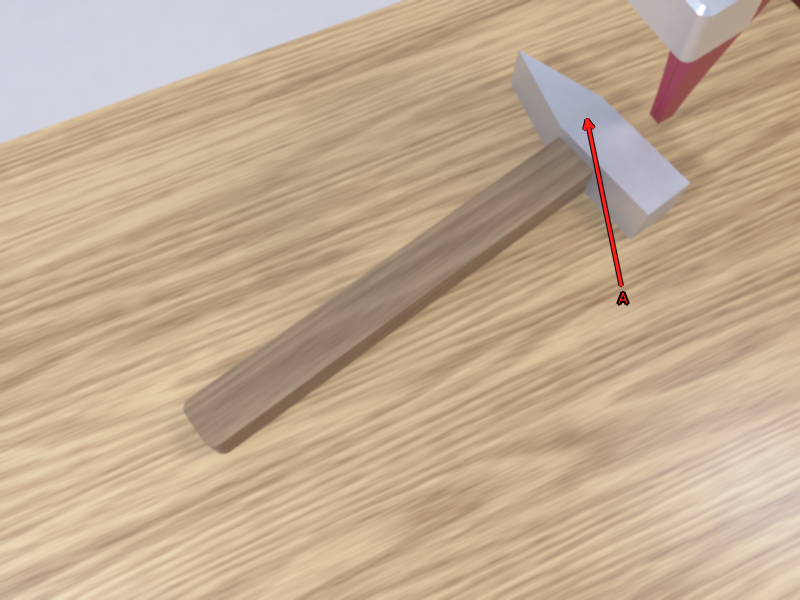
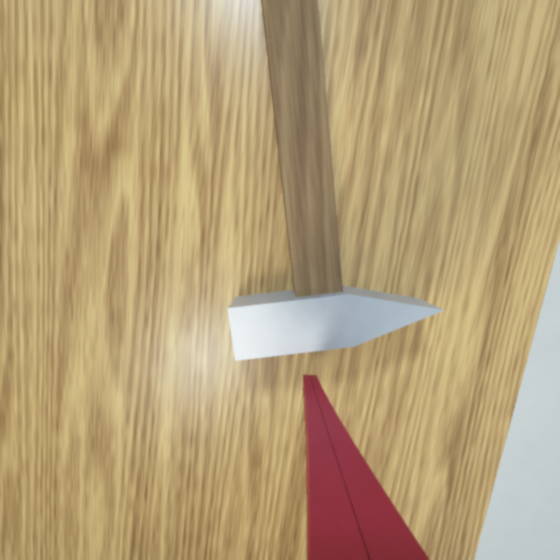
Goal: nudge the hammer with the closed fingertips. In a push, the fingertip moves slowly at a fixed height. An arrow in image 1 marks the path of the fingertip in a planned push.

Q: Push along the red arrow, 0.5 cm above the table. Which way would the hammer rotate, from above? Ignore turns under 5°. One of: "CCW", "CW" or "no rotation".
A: CCW
